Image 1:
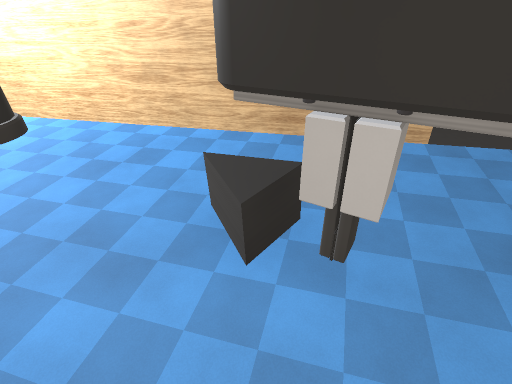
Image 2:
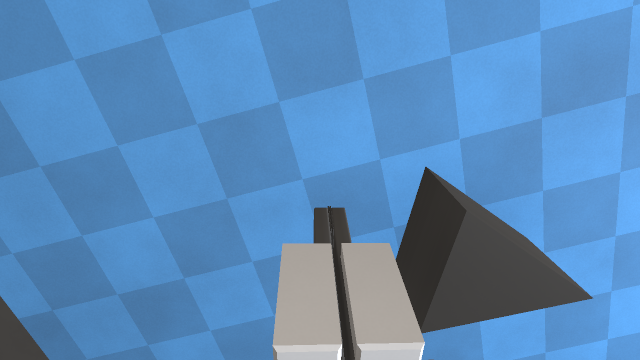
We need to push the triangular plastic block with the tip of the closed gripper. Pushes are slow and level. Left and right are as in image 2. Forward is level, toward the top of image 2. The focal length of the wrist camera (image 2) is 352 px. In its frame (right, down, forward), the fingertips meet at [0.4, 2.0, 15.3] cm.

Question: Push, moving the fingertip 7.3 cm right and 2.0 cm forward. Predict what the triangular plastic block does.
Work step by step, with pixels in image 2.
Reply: The push goes from [328, 226] to [500, 182].
In image 2, it goes mostly right.
The center of mass is at [468, 251]. Projected to the push's height, it's at [462, 243].
The push's line passes above the center of mass.
Pushing right, above the center of mass, turns it clockwise.
Answer: It slides, and turns clockwise by about 40° (seen from above).
